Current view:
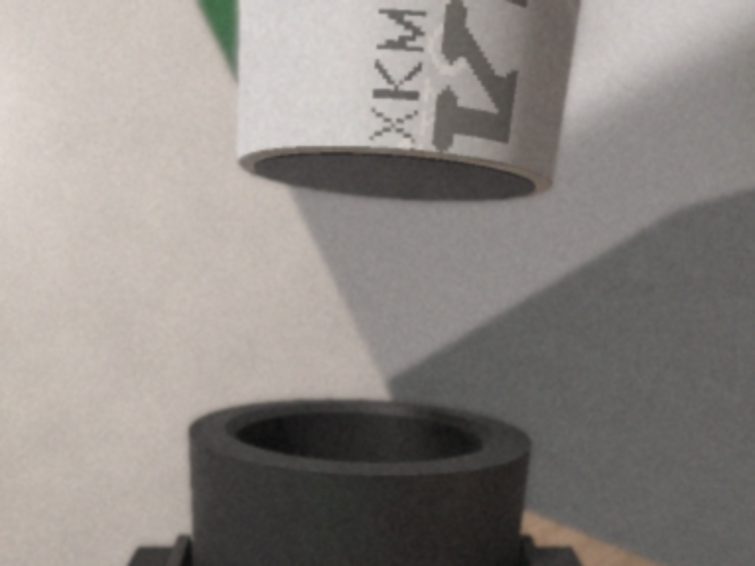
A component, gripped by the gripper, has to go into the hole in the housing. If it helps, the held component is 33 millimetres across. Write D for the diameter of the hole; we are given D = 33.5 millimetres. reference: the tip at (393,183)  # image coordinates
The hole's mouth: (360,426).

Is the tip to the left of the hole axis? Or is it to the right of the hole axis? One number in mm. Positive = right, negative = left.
2.7

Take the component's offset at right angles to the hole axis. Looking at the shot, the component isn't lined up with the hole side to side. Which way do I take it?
Left

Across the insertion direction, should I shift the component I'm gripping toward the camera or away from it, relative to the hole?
I should shift it away from the camera.

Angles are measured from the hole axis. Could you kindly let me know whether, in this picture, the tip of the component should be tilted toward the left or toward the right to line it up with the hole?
The tip should be tilted toward the right.

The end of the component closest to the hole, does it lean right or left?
It leans left.

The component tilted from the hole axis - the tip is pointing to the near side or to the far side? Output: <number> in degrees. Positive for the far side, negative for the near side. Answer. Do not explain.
0.7

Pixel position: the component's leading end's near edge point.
(398,153)

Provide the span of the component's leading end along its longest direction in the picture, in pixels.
315

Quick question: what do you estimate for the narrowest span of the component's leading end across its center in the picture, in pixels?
48

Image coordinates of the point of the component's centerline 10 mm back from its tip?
(402,76)

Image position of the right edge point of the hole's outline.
(483,432)

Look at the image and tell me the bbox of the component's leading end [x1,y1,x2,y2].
[238, 151, 552, 204]

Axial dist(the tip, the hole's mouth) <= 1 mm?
no

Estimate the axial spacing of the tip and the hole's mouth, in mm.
28.9

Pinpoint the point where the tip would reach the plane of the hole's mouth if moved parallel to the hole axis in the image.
(380,444)

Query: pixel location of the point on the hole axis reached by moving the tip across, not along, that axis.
(369,195)

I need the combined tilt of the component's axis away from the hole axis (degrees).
2.2
